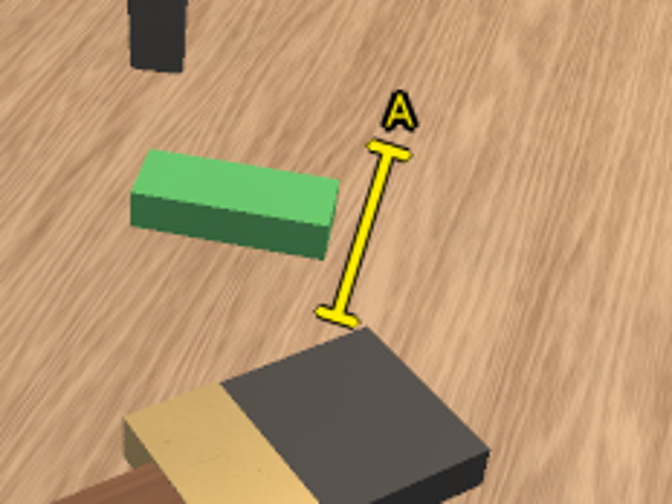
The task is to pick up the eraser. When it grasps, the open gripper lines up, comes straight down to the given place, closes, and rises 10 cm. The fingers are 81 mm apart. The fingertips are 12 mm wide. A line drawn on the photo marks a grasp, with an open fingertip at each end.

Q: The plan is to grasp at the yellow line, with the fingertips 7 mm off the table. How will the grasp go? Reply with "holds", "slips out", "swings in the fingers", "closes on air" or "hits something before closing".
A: closes on air
